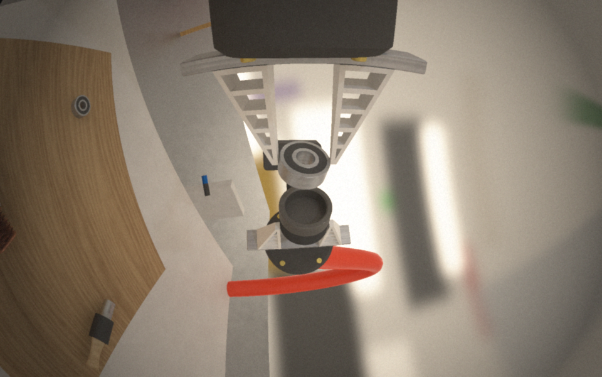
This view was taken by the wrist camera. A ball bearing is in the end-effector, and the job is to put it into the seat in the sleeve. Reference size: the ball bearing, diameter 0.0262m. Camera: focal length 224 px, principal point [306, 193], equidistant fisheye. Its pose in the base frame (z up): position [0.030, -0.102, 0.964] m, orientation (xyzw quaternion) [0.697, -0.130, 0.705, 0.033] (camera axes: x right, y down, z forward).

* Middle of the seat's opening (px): [305, 204]
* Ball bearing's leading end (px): [302, 169]
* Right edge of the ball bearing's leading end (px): [325, 174]
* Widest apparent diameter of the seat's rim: 42 px
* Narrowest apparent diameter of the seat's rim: 34 px
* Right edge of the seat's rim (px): [326, 206]
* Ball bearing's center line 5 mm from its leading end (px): [303, 163]
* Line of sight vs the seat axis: 36.0°
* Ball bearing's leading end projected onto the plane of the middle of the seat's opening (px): [299, 204]
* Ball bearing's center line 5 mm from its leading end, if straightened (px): [302, 163]
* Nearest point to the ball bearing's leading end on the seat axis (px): [310, 170]
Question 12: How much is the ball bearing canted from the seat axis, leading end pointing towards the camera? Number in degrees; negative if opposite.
-1.0
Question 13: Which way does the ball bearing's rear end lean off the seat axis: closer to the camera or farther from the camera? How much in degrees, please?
1.0° closer
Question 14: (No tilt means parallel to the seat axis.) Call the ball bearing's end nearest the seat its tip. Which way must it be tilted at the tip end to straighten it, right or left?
right
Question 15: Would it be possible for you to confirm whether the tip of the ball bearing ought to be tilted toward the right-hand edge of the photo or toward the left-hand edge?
It ought to be tilted toward the right-hand edge.
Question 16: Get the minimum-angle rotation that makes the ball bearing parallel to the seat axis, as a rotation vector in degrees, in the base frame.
[-6, -5, -2]
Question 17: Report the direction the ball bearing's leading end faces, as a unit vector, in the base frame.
[0.63, -0.72, -0.29]
